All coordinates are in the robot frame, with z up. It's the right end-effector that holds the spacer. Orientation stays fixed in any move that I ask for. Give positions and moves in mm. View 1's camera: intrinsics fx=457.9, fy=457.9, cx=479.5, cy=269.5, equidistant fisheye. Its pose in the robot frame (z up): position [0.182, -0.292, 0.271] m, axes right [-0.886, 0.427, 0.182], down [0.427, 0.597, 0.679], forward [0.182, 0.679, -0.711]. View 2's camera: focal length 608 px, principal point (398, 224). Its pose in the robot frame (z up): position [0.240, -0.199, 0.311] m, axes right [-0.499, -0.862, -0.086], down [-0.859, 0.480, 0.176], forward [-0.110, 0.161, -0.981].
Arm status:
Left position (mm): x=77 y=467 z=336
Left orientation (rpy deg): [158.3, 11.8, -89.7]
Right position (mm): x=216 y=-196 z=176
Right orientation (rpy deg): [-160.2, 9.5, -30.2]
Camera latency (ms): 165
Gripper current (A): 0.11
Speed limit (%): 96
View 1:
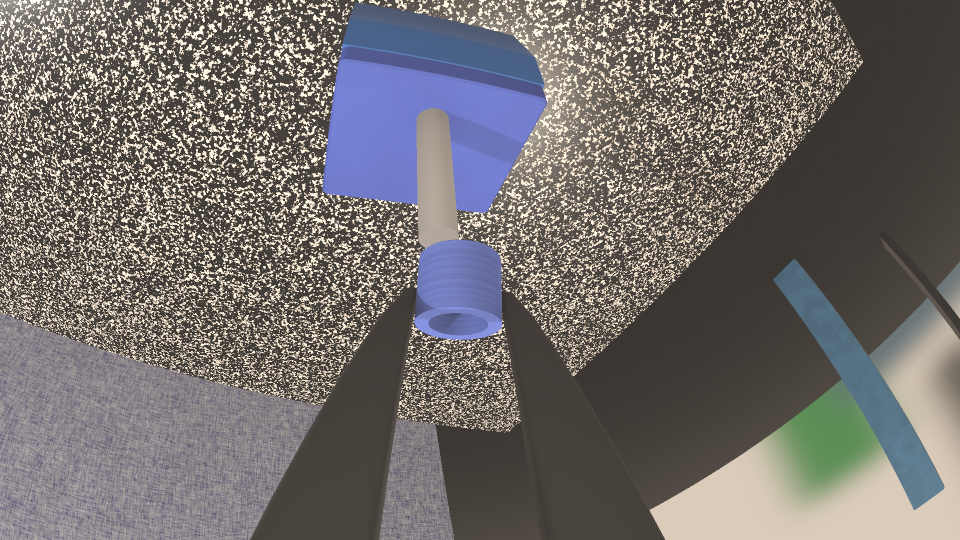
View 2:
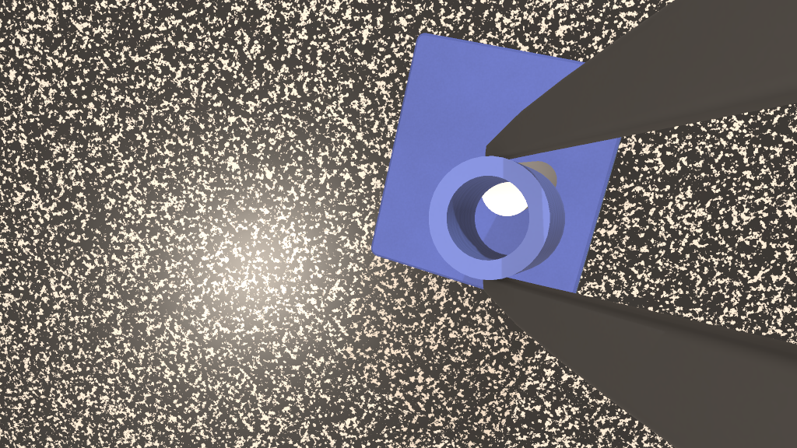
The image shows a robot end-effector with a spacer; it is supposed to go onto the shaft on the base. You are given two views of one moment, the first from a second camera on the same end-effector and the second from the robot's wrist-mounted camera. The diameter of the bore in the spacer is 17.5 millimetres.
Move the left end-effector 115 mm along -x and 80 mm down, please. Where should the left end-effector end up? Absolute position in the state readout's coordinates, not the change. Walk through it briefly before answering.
Now at x=77 y=467 z=336
Move by x=-115 y=0 z=-80
x: 77 - 115 = -38
y: 467 + 0 = 467
z: 336 - 80 = 256
Final answer: x=-38 y=467 z=256
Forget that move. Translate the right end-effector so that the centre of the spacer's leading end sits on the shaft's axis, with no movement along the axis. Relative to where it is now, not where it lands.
x=7 y=-1 z=-1
